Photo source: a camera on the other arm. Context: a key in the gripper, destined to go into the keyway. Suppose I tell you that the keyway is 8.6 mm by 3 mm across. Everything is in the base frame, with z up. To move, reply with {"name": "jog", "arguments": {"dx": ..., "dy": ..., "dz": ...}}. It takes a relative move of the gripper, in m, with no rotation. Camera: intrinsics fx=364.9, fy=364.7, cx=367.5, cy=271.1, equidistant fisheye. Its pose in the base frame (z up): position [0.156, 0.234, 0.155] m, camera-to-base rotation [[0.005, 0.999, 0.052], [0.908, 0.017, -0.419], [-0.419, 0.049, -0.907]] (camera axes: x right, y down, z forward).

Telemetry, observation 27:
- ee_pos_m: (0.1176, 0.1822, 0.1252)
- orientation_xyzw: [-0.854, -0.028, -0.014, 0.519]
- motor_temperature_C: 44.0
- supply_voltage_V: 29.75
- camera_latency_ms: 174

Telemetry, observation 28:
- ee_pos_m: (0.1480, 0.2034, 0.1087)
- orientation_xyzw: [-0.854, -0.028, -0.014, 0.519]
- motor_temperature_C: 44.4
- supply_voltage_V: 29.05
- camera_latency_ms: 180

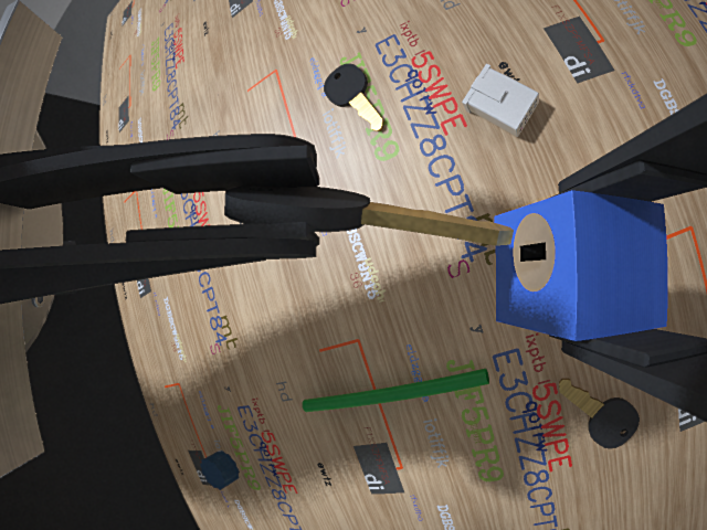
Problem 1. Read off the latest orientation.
[-0.854, -0.028, -0.014, 0.519]
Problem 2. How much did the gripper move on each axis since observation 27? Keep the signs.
(0.0304, 0.0212, -0.0165)
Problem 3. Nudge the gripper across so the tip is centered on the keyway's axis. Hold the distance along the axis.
{"name": "jog", "arguments": {"dx": 0.0026, "dy": -0.0024, "dz": -0.0039}}
